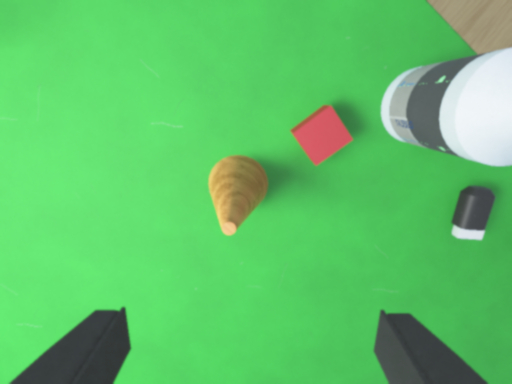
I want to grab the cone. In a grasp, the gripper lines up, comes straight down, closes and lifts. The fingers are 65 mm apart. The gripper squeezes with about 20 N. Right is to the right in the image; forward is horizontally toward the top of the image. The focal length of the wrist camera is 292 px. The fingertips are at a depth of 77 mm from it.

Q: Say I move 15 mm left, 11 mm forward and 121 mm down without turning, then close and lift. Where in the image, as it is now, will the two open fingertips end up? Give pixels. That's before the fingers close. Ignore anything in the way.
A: [180, 174] and [281, 176]

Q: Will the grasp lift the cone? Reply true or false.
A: false

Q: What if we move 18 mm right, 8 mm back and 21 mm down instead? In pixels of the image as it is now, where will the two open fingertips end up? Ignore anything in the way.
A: [210, 302] and [401, 304]

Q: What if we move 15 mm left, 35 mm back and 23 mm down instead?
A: [126, 357] and [300, 359]

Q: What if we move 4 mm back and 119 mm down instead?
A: [205, 199] and [304, 200]

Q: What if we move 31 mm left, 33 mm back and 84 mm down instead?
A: [143, 265] and [257, 266]

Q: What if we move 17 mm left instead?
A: [63, 327] and [310, 330]
